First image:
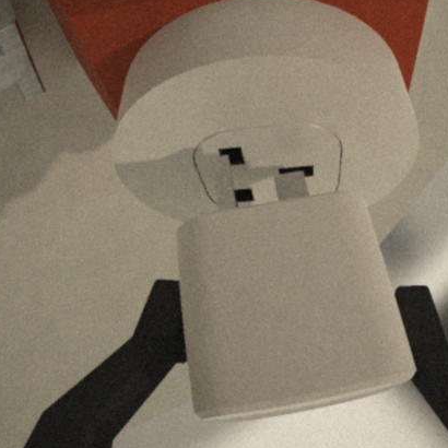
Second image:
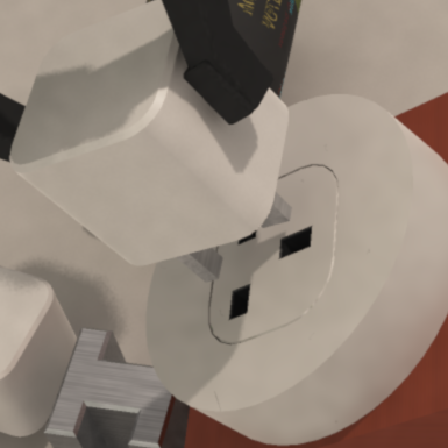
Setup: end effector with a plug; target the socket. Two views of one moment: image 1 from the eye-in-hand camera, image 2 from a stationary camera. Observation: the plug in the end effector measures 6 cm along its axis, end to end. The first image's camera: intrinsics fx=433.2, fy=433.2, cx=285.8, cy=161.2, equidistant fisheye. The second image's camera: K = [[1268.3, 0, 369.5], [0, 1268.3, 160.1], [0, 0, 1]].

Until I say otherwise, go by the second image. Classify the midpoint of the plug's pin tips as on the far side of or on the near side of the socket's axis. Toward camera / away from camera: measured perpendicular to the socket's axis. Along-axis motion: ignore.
Far side

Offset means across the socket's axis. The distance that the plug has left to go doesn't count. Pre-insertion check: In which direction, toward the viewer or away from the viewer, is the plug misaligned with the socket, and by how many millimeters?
Away from the viewer, 5.6 mm

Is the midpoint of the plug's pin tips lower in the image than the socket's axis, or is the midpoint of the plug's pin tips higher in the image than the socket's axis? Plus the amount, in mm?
Higher, 2.7 mm

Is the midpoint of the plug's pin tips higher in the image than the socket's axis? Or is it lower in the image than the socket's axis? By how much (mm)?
Higher, 2.7 mm

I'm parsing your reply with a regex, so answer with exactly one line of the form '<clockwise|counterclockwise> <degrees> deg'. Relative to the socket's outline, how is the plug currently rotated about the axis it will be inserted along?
clockwise 3 deg

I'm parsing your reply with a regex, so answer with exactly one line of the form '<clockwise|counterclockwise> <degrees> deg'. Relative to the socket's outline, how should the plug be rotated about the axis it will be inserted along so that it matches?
counterclockwise 3 deg

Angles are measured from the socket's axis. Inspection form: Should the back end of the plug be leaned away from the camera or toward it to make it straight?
The back end should be leaned 3° away from the camera.

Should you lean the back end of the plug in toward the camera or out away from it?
away

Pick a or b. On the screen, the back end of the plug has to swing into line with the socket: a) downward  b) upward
a

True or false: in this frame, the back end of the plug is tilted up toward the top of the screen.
True
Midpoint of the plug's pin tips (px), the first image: (261, 180)
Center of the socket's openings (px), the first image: (270, 174)
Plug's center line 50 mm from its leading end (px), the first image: (297, 364)
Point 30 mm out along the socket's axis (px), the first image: (276, 273)
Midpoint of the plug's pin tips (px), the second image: (253, 225)
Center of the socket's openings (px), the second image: (272, 252)
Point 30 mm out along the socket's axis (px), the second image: (186, 193)
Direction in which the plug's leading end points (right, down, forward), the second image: [0.52, 0.56, 0.64]
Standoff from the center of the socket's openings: 5.1 mm
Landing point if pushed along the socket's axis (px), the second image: (267, 235)
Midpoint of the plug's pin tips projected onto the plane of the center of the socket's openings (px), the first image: (260, 164)
